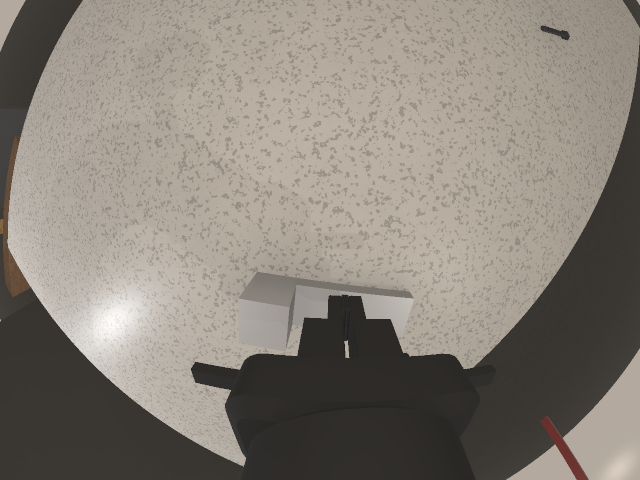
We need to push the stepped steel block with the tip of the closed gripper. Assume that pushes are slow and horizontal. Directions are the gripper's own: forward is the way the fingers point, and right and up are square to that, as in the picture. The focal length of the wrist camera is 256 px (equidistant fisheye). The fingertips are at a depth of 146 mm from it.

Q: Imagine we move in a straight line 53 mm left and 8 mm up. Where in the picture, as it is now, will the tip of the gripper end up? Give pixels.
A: [255, 294]

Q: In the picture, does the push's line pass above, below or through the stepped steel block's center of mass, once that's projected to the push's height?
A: Above it

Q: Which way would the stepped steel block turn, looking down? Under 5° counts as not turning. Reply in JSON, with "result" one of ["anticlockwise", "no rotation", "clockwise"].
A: {"result": "anticlockwise"}

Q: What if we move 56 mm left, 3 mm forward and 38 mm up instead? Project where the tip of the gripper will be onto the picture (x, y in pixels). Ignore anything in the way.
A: [247, 243]
